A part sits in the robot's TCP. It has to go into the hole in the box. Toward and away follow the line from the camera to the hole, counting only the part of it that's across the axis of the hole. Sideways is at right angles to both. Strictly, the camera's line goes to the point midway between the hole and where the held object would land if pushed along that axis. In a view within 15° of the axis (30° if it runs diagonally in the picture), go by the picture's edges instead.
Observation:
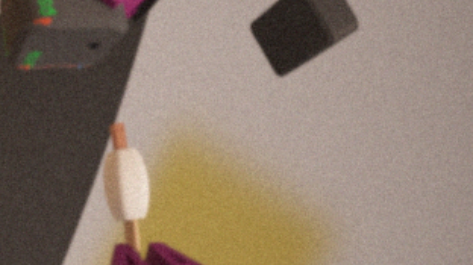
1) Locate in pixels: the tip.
[116, 124]
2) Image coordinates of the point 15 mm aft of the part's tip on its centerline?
[127, 197]
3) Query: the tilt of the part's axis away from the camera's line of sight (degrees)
81.2
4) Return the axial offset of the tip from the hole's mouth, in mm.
19.7
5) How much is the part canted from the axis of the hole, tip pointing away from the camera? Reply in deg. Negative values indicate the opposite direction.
-4.8
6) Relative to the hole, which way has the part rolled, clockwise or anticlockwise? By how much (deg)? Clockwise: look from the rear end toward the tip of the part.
Can't tell exactly from this view: probably between 15.0 deg clockwise and 27.0 deg anticlockwise. I'd look again from closer, or from another side.
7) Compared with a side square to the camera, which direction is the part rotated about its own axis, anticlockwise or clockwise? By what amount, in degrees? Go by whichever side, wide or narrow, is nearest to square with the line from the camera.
Hard to tell from this view: somewhere between 32.0 deg clockwise and 10.0 deg anticlockwise. I'd look again from closer, or from another side.
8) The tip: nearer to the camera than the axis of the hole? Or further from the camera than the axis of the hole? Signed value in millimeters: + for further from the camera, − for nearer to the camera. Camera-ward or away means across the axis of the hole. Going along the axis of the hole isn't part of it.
-5.4
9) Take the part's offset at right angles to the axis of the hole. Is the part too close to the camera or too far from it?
Too close
